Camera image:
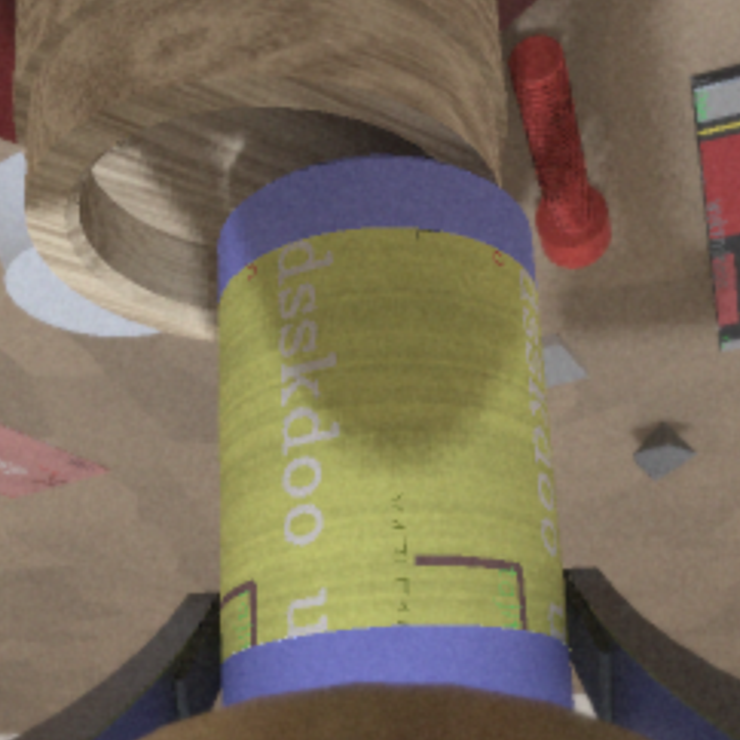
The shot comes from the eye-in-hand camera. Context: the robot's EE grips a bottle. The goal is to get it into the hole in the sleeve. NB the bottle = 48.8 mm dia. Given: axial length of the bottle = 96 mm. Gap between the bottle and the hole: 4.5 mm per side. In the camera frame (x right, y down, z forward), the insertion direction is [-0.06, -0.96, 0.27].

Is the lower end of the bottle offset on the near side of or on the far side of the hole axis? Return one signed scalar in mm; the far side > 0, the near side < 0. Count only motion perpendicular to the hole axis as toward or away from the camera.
0.4
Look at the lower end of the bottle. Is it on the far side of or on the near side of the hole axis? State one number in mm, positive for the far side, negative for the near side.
0.4
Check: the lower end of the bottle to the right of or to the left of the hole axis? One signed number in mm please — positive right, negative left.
16.3
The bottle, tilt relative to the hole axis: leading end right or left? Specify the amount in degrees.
1 degree right
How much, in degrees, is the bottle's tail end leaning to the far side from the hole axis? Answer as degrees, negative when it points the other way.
0
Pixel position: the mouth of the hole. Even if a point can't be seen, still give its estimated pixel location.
(269, 236)
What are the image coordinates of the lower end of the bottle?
(374, 242)
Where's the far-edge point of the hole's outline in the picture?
(281, 324)
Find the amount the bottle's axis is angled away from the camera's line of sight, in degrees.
59
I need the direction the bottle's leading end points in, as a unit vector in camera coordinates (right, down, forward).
[-0.05, -0.96, 0.27]
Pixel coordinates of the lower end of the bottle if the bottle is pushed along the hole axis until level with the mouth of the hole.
(374, 234)
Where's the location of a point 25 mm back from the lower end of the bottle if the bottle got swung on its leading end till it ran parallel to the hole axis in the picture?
(383, 388)
